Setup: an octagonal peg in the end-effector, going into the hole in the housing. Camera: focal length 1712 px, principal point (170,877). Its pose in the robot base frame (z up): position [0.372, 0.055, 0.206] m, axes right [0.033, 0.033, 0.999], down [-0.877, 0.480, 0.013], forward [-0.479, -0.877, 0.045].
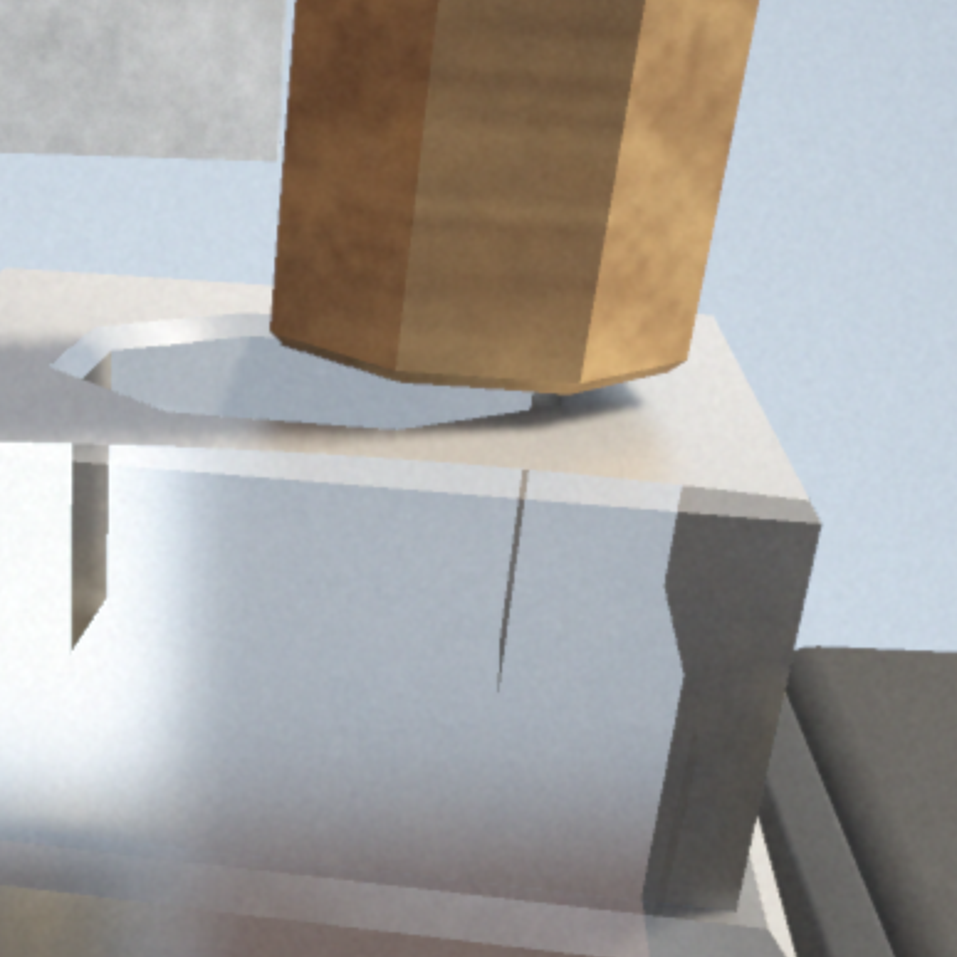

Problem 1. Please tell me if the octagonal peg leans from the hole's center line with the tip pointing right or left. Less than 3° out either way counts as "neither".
neither
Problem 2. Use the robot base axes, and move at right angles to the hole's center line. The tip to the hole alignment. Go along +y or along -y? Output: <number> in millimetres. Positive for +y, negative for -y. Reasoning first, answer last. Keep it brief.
Move right ≈ -4.4 mm, along [0.00, 0.16, 0.99]
Move farther from the camera ≈ 0.3 mm, along [0.00, -0.99, 0.16]
y: -4.4 × 0.16 + 0.3 × -0.99 = -1.0 mm
Answer: -1.0
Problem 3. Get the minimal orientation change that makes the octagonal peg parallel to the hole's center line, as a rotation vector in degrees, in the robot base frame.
[0, 1, -2]
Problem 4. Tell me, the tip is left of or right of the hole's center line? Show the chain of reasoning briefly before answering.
Tip at (468,340), hole at (311,363)
Gap along the axis ≈ 1.0 mm
Pushed straight in, it lands at (464,375)
Its miss has a component of 154.3 px right
Scale that way ≈ 35.35 px/mm
Offset = 154.3 / 35.35 = 4.4 mm
Answer: right
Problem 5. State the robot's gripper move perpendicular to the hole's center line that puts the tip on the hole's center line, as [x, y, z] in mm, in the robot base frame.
[0.0, -1.0, -4.3]
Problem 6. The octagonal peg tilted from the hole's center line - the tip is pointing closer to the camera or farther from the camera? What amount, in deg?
2° farther
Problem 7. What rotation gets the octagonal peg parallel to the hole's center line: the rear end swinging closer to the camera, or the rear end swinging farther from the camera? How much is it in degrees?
2° farther
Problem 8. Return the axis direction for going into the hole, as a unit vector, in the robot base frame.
[-1.00, 0.00, 0.00]
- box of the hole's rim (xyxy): [79, 318, 538, 420]
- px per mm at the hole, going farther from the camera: 7.6
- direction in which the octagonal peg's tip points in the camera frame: [-0.05, 0.86, 0.51]
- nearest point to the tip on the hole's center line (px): (313,328)
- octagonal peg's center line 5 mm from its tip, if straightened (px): (491,146)
